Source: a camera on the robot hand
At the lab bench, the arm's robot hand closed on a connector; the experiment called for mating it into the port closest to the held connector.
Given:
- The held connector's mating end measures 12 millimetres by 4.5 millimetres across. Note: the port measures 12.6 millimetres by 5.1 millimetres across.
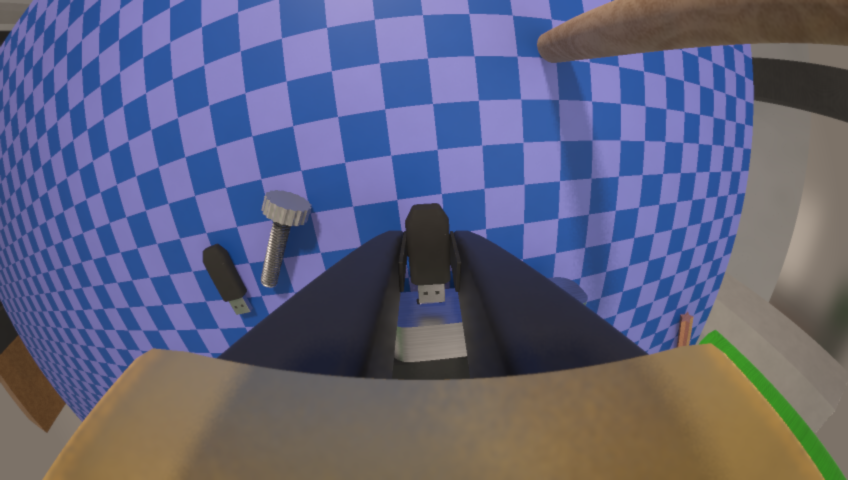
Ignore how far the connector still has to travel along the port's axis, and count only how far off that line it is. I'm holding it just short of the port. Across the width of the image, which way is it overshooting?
To the right.

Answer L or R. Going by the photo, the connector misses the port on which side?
R

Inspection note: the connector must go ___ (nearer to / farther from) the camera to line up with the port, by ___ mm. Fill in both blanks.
Farther from, 7.2 mm

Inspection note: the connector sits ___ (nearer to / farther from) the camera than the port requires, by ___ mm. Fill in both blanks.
Nearer to, 7.2 mm

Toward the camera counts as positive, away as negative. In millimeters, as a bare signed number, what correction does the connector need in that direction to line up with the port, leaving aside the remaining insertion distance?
-7.2

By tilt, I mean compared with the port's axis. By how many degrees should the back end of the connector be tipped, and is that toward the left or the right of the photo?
2°, toward the right.

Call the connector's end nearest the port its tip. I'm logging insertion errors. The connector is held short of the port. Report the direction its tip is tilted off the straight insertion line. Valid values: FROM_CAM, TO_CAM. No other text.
FROM_CAM

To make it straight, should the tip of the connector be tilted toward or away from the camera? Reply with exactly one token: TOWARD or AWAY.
TOWARD

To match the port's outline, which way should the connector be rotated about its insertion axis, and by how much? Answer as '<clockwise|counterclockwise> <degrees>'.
counterclockwise 6

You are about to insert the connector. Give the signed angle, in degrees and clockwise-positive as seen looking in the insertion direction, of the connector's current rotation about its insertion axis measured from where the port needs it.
+6°

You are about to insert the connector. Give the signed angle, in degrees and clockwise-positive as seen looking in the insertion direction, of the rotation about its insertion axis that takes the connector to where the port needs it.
-6°
